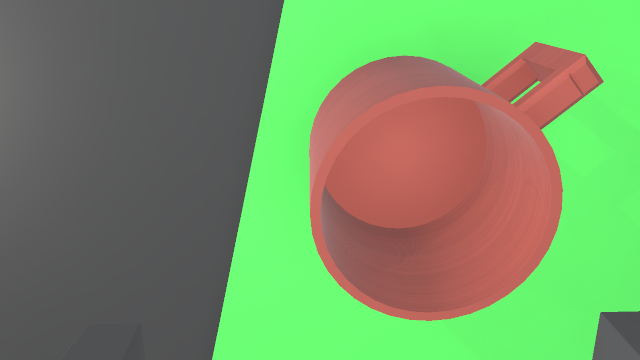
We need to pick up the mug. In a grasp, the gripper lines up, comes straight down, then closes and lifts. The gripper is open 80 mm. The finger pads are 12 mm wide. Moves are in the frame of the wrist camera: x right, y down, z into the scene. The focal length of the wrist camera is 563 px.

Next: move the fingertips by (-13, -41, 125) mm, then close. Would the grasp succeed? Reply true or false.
true

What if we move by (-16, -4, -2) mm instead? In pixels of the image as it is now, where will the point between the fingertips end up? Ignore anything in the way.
(277, 329)

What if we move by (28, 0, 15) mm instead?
(499, 326)
